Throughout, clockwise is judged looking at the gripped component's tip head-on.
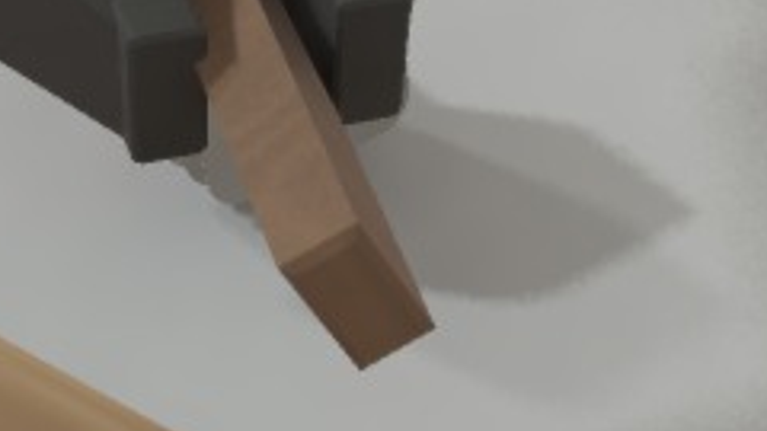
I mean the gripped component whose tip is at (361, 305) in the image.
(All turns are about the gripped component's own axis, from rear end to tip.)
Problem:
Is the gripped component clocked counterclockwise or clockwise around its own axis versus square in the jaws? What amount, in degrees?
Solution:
counterclockwise, 27°
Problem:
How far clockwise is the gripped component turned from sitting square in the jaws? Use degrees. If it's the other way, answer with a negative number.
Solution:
-27
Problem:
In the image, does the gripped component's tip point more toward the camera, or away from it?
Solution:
toward
